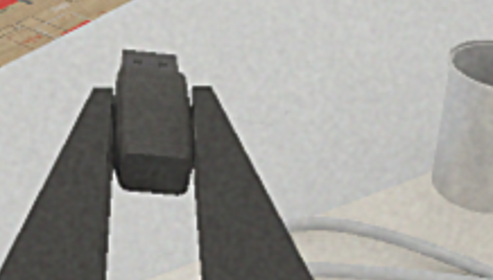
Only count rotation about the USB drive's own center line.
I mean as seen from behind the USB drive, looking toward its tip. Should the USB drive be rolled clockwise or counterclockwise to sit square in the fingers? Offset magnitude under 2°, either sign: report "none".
Counterclockwise

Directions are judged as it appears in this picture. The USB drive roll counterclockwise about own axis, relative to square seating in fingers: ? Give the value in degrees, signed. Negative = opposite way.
-8

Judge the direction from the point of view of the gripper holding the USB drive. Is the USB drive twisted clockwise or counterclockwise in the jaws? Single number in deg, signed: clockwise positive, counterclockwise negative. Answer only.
8
